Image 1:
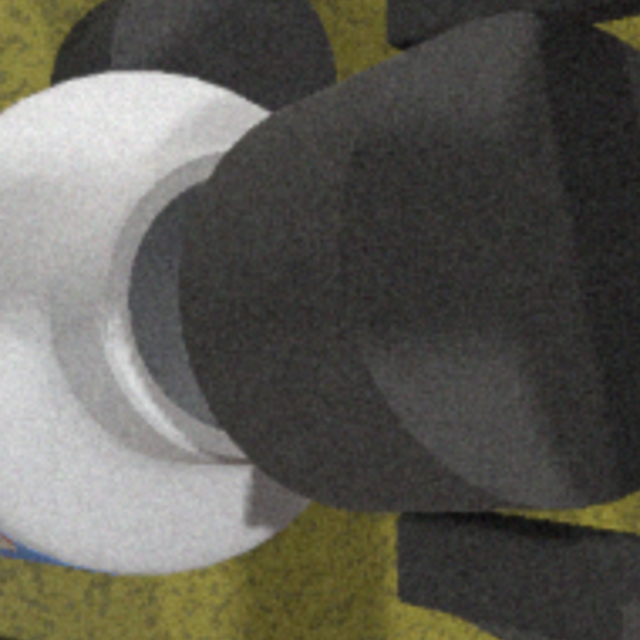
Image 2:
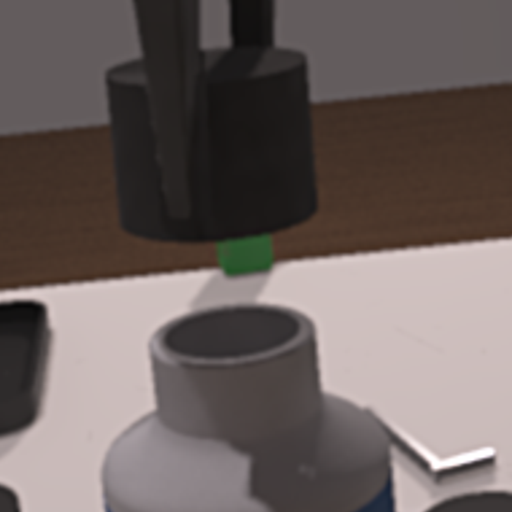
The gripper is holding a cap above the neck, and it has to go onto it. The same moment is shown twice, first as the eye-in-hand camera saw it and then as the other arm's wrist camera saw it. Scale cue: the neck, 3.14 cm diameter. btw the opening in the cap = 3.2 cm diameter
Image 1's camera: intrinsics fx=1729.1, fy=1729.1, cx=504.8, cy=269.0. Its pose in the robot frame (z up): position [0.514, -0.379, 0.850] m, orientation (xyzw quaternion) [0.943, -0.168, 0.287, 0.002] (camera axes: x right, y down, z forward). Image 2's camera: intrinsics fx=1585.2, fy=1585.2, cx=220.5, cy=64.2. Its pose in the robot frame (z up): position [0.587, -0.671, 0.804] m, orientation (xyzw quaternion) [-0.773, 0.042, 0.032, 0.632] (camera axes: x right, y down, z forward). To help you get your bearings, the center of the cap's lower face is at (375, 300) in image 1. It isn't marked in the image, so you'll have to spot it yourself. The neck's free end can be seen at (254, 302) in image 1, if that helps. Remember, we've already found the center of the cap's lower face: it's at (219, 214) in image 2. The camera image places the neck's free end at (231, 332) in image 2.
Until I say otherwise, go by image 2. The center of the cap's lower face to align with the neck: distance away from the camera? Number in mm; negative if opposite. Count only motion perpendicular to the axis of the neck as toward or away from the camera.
2
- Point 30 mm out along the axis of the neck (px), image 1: (407, 274)
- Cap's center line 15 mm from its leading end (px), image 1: (467, 278)
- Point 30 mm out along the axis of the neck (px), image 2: (215, 177)
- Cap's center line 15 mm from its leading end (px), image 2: (212, 134)
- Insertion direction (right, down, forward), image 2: [0.10, 0.97, 0.20]
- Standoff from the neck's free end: 23 mm
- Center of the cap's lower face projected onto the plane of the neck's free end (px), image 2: (232, 335)
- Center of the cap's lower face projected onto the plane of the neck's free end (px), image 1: (260, 318)
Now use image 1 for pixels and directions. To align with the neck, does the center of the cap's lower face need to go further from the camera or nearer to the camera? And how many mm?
0 mm
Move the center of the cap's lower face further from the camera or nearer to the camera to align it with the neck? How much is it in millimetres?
0 mm
